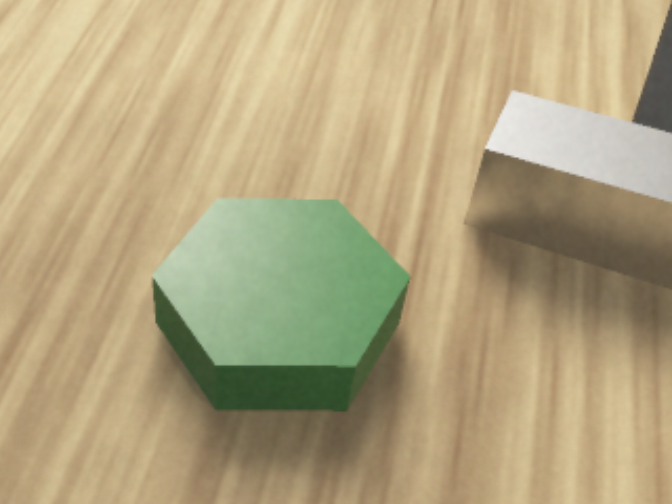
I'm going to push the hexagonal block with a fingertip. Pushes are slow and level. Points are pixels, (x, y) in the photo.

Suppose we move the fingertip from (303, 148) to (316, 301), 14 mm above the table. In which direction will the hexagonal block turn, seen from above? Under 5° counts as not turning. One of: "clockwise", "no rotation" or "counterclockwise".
clockwise

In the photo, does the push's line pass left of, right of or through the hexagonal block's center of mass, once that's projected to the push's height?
Right of it

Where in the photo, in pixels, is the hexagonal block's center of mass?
(279, 300)
